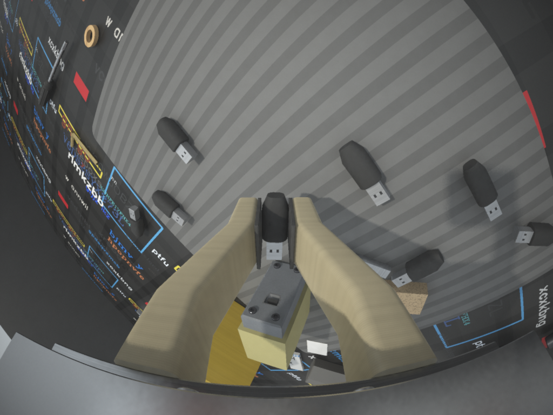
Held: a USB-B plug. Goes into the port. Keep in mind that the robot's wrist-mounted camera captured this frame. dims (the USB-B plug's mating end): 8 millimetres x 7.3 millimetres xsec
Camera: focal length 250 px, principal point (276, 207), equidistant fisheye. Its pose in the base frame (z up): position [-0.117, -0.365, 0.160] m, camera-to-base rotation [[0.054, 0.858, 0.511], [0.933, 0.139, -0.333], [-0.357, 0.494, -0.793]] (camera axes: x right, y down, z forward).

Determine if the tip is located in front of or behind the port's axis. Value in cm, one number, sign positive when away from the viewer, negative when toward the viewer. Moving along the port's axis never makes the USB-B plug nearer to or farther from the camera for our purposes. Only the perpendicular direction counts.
+0.28
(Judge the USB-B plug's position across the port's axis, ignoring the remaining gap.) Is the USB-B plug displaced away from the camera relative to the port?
Yes
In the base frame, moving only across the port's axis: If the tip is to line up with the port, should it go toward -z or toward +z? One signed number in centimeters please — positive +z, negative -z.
+0.39
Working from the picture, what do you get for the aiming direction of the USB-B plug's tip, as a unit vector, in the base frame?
[0.99, -0.03, 0.15]
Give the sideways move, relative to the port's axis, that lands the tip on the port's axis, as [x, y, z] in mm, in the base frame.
[0.0, -1.6, 3.9]
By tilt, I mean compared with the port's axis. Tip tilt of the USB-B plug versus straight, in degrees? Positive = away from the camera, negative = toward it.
-7.0°
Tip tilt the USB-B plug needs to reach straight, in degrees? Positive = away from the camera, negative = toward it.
+7.0°
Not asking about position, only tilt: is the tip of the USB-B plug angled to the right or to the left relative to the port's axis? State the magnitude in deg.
left, 5.3°
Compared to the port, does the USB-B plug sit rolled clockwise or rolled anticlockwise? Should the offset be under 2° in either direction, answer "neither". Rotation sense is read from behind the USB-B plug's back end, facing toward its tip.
anticlockwise
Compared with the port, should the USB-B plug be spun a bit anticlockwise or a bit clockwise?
clockwise
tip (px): (274, 256)
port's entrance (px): (272, 299)
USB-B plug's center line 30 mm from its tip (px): (275, 204)
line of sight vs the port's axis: 38.4°
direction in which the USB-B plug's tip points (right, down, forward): [-0.03, 0.92, 0.40]
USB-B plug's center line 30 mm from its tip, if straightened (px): (270, 208)
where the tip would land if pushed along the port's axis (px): (277, 295)
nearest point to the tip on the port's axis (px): (268, 260)
